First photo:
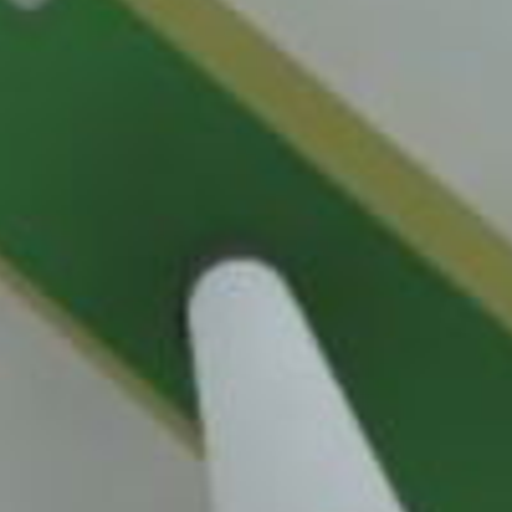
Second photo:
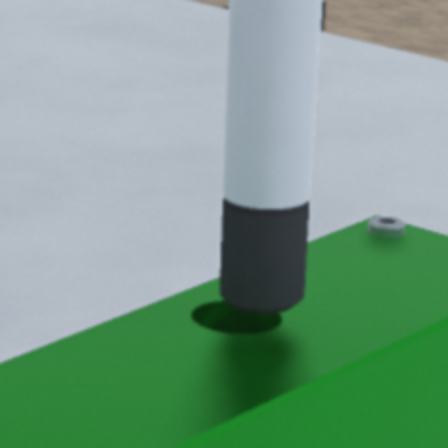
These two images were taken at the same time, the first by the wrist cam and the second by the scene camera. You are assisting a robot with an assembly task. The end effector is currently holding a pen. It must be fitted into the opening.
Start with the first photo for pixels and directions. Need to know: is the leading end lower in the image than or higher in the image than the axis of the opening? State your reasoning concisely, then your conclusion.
Leading end at [235, 295], opening at [228, 319]
Gap along the axis ≈ 2.3 mm
Pushed straight in, it lands at [234, 292]
Its miss has a component of 27.8 px toward the top of the picture
Scale that way ≈ 10.27 px/mm
Offset = 27.8 / 10.27 = 2.7 mm
=> Higher
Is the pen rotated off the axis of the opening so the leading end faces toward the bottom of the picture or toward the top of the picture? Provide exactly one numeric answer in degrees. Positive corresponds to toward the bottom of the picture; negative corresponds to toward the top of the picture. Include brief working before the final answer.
Leading end at [235, 295]
50 mm back along its center line: [265, 391]
If it were straight, that would be at [255, 378]
The difference has a component of 13.4 px toward the bottom of the picture
At about 14.23 px/mm, that's 13.4 / 14.23 = 0.9 mm
Its back end leans asin(0.9 / 50) = 1° that way, so its leading end points toward the top of the picture
=> -1
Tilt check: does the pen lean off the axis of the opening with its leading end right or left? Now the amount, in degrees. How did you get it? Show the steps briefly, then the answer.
Leading end at [235, 295]
50 mm back along its center line: [265, 391]
If it were straight, that would be at [255, 378]
The difference has a component of 9.5 px right
At about 13.35 px/mm, that's 9.5 / 13.35 = 0.7 mm
Its back end leans asin(0.7 / 50) = 1° that way, so its leading end points left
=> Left, 1°
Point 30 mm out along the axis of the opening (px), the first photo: [238, 367]
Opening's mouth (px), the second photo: [236, 316]
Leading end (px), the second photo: [261, 301]
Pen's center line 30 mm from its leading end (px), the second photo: [273, 43]
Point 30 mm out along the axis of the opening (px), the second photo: [252, 61]
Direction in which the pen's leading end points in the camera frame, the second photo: [-0.01, 0.90, 0.45]
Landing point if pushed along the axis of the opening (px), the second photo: [260, 319]
